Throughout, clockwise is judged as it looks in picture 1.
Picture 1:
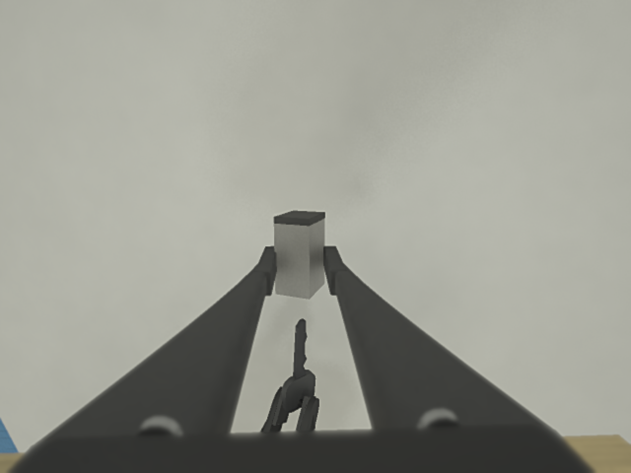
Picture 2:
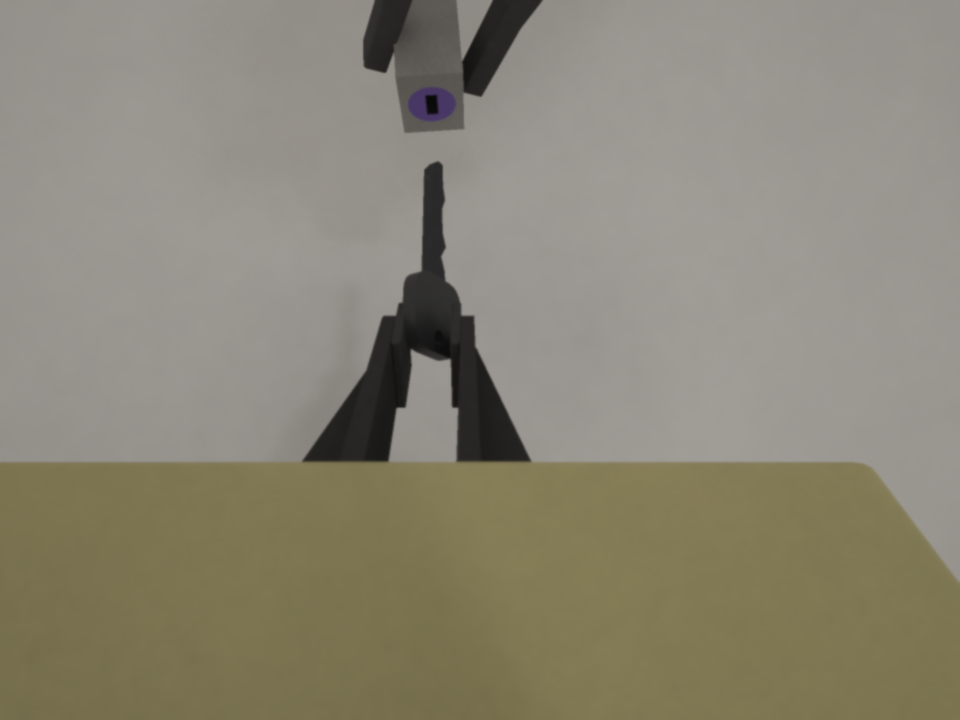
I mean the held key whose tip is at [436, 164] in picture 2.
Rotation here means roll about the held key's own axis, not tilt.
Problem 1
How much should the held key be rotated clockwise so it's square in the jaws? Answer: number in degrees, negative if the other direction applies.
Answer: -31
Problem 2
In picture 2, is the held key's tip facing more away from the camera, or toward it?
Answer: Away
